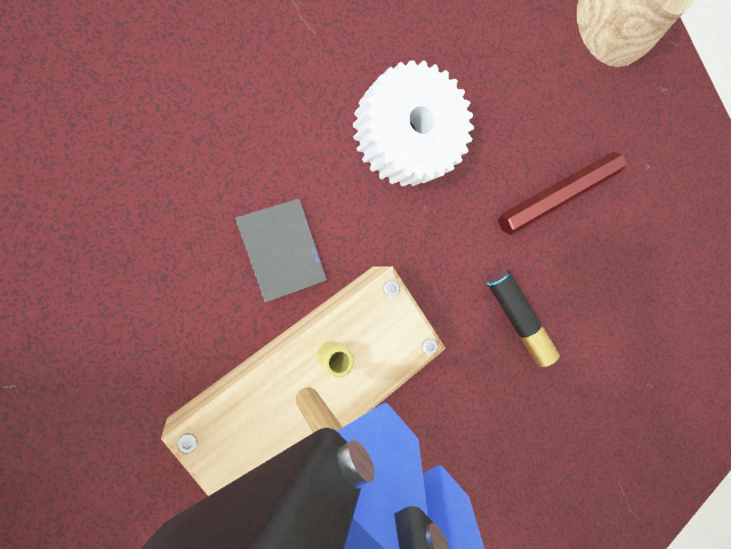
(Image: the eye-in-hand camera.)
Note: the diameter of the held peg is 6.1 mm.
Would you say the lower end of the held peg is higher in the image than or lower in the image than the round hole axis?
lower

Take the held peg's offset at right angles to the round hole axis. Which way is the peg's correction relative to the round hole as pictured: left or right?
Right

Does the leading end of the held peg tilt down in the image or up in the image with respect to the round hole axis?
up
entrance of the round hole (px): (339, 362)
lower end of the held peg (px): (306, 398)
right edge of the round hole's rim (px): (349, 361)
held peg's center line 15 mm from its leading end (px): (322, 422)
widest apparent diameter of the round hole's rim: 22 px
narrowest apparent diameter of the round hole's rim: 20 px
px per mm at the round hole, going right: 3.1
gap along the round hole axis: 21.0 mm
